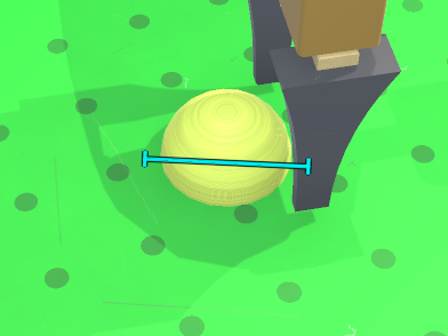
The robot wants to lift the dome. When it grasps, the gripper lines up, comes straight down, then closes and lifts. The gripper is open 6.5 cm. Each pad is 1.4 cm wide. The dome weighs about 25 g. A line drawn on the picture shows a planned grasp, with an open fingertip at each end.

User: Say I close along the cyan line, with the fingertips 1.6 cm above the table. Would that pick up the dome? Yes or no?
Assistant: No
